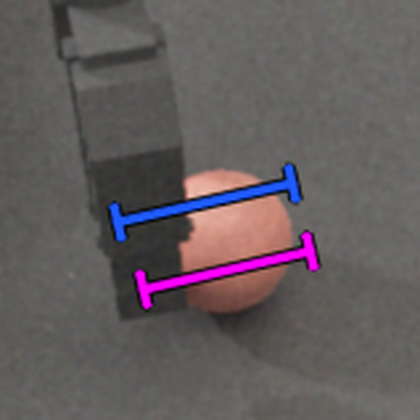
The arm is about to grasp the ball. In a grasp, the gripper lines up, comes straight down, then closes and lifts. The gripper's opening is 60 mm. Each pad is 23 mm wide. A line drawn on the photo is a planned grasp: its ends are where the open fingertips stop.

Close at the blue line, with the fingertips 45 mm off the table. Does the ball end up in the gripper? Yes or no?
No
